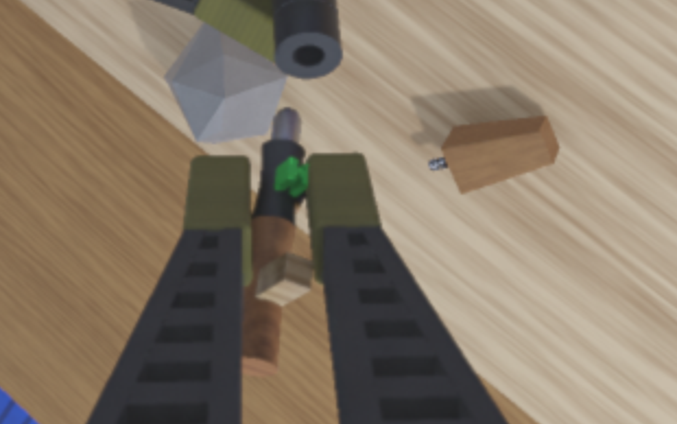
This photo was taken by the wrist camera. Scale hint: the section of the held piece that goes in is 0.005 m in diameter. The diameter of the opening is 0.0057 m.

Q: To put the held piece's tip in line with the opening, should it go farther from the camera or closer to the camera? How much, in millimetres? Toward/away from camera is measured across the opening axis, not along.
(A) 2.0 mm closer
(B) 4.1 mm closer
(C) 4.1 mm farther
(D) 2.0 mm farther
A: A
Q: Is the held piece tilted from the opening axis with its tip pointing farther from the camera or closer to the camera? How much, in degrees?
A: 6 deg closer
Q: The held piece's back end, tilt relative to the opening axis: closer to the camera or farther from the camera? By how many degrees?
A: 6 deg farther
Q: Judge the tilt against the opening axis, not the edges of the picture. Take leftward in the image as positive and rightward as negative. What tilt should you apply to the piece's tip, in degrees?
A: 9°
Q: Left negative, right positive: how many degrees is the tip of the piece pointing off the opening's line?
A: 9°
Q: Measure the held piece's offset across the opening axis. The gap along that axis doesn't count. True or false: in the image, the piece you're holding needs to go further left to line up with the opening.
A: False
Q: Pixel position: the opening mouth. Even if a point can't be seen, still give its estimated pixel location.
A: [308, 56]
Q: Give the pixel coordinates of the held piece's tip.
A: [288, 112]
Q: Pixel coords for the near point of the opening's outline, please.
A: [307, 45]
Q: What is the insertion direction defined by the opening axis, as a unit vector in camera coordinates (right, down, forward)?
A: [-0.02, -0.70, 0.72]
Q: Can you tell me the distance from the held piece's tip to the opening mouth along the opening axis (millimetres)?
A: 11.1
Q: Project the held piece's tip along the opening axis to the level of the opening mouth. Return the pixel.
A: [286, 65]
